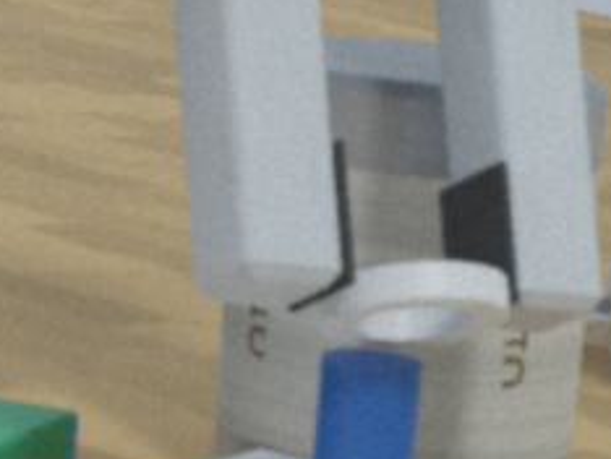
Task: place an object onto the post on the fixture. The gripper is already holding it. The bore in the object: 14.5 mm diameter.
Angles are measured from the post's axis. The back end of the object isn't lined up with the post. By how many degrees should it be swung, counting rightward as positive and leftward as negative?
+10°
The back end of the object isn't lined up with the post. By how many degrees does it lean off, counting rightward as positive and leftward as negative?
-10°
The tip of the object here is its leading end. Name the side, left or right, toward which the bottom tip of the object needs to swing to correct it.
left
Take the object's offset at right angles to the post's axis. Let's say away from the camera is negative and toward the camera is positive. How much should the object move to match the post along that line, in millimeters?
-8.2 mm
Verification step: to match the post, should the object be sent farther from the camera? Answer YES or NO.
YES
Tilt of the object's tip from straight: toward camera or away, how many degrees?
Toward, 25°
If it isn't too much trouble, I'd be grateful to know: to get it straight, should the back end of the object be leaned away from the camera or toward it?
Toward
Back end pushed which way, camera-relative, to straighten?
Toward the camera.
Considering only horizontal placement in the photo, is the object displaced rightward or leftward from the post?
It's displaced rightward.
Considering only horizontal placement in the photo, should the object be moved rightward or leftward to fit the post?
It should be moved leftward.
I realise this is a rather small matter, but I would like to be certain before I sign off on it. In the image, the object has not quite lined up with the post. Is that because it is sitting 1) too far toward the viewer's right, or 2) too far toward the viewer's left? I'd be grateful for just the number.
1
